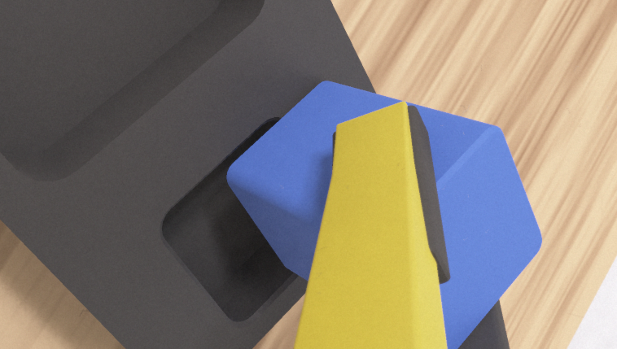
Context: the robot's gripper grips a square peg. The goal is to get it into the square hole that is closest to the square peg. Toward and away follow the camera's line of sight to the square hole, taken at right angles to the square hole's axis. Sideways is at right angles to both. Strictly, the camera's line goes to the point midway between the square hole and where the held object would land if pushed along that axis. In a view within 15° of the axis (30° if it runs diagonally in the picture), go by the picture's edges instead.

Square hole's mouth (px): [259, 224]
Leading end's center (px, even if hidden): [307, 175]
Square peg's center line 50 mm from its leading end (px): [463, 244]
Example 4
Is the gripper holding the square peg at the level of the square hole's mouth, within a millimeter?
Yes
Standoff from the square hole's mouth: 0.2 mm
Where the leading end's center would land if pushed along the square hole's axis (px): [306, 175]
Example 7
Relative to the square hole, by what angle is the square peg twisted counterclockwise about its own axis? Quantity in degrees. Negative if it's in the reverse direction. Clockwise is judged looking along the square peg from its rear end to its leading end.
0
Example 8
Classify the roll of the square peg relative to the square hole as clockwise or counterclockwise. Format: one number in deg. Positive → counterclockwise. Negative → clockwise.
0
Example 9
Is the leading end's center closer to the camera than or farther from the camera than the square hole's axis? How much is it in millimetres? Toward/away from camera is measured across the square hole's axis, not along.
Farther, 6.4 mm
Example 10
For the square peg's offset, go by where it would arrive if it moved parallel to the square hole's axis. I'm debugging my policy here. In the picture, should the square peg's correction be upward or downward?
Downward
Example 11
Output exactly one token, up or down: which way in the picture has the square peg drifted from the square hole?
up
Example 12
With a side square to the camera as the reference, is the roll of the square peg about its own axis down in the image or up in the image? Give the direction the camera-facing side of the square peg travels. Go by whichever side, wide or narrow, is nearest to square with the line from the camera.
Up
